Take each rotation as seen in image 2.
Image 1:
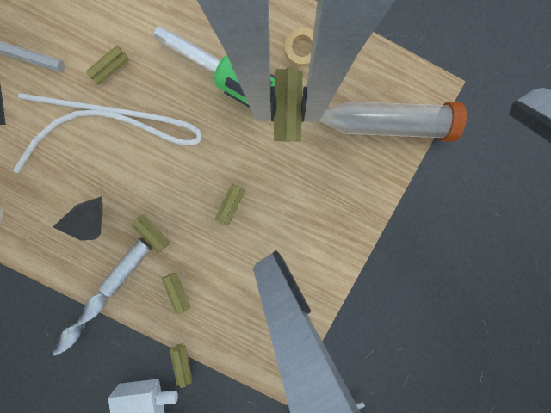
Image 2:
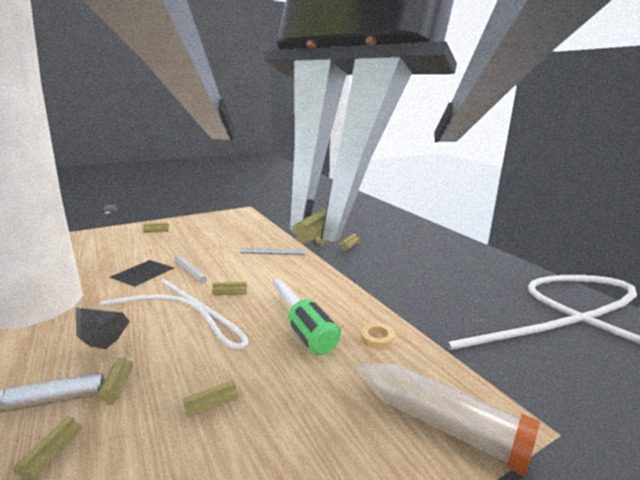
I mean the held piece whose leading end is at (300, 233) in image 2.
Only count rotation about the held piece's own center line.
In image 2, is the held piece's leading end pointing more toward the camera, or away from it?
Toward

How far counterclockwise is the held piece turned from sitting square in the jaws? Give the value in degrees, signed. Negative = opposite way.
-15
